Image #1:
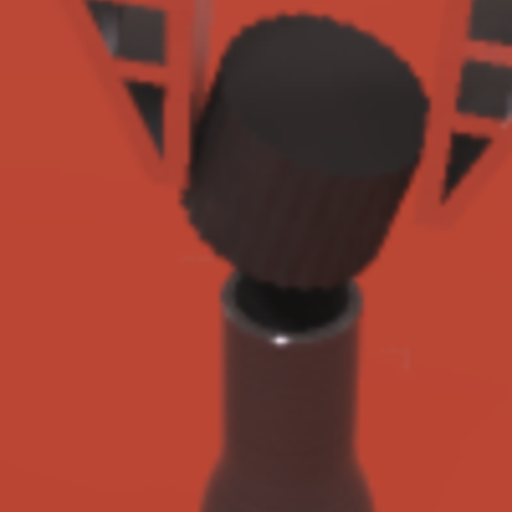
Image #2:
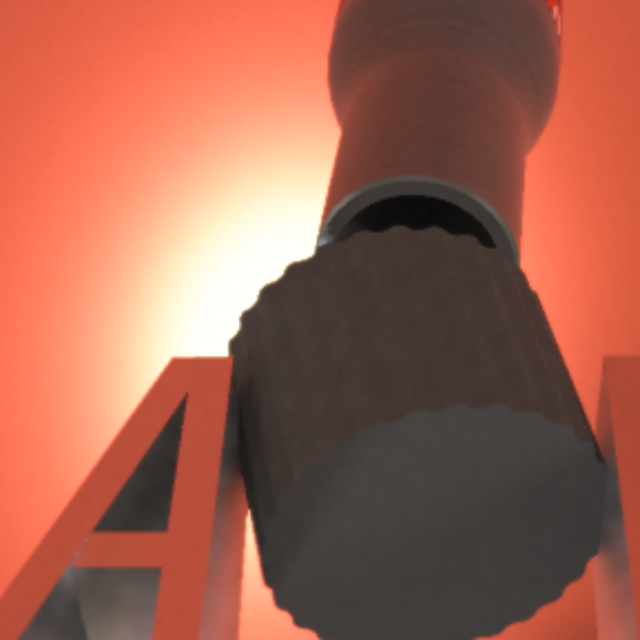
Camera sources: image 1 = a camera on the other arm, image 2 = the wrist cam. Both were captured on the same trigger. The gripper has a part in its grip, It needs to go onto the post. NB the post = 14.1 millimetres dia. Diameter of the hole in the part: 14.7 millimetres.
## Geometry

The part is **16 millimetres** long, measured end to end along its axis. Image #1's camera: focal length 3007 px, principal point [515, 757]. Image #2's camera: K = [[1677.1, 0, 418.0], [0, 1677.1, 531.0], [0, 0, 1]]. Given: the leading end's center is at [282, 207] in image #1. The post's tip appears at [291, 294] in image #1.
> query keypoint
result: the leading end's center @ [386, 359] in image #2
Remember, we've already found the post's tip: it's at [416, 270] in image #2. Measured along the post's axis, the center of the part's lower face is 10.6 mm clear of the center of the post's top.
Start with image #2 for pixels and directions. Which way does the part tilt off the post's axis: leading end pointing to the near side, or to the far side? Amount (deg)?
near side, 5°

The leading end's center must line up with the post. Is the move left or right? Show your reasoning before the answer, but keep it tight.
Leading end at [386, 359], post at [416, 270]
Gap along the axis ≈ 10.6 mm
Pushed straight on, it lands at [400, 270]
Its miss has a component of 15.6 px left
Scale that way ≈ 14.78 px/mm
Offset = 15.6 / 14.78 = 1.1 mm
So: right

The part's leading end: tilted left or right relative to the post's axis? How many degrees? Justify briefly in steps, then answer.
Leading end at [386, 359]
10 mm back along its center line: [419, 470]
If it were straight, that would be at [371, 457]
The difference has a component of 49.1 px right
At about 17.05 px/mm, that's 49.1 / 17.05 = 2.9 mm
Its rear end leans asin(2.9 / 10) = 17° that way, so its leading end points left
So: left, 17°

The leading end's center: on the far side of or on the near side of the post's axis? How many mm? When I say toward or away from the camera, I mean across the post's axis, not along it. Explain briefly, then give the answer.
Image #2: leading end at [386, 359], post at [416, 270]
Image #1: leading end at [282, 207], post at [291, 294]
Let g be the gap along the axis, d the offset away from image #2's camera, and s the offset to the right in image #2
s ≈ -1.1 mm
In image #2 it looks 5.8 mm out along the axis: 0.53 g + 0.85 d + 0.01 s = 5.8
In image #1 it looks 8.3 mm out along the axis: 0.78 g - 0.61 d - 0.15 s = 8.3
Solving: g = 10.6 mm, d = 0.2 mm
So: far side, 0.2 mm
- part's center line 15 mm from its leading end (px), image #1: [326, 98]
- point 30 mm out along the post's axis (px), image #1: [296, 37]
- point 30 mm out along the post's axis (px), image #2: [375, 563]
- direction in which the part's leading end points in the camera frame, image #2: [-0.21, -0.72, 0.66]
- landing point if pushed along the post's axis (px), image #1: [281, 294]
